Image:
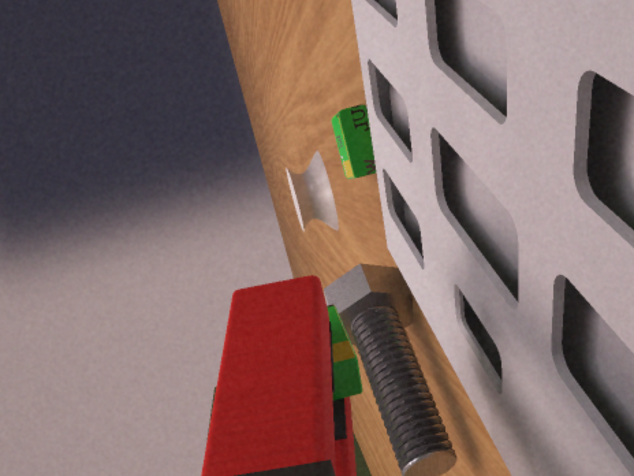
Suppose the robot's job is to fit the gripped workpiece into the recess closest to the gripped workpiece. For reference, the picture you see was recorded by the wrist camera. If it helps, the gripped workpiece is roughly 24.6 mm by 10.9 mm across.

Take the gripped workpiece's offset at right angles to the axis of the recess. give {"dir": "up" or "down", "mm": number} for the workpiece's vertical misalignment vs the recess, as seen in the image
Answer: {"dir": "up", "mm": 6}
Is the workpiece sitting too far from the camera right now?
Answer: Yes
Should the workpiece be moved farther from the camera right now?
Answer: No
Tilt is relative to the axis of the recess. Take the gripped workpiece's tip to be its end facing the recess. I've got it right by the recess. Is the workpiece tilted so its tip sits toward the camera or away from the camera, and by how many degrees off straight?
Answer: Tip away from the camera, 2°
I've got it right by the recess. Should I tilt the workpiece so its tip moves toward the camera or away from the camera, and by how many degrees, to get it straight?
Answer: Tip toward the camera, 2°
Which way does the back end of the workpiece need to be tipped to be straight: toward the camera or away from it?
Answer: The back end needs to be tipped away from the camera.
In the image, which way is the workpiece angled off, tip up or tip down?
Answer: Tip down
